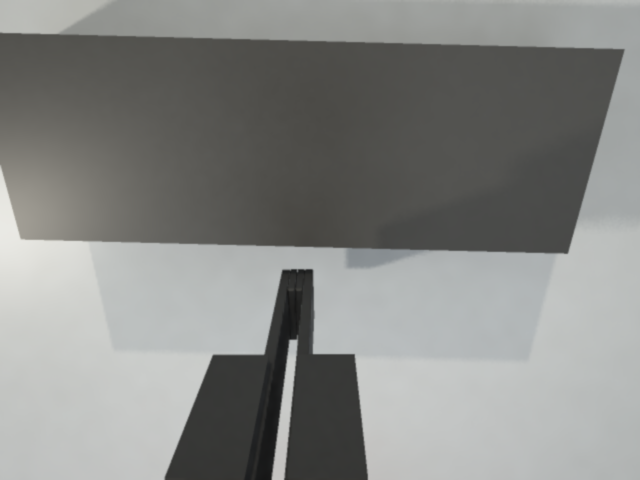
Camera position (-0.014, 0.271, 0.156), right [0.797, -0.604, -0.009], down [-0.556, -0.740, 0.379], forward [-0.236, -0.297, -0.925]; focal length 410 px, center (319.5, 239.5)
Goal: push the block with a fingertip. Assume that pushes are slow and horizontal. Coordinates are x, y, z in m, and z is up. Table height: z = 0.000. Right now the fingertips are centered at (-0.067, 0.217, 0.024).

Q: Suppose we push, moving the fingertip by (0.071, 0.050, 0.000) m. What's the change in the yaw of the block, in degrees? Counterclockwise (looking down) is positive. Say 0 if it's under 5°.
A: 34

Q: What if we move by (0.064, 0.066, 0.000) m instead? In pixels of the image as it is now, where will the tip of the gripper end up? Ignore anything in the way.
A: (333, 10)

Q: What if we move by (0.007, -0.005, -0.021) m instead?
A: (322, 266)

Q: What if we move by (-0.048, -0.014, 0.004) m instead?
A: (224, 388)

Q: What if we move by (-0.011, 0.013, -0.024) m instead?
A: (263, 256)

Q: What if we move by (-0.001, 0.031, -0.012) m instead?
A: (245, 220)

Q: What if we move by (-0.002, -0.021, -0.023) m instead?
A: (327, 303)
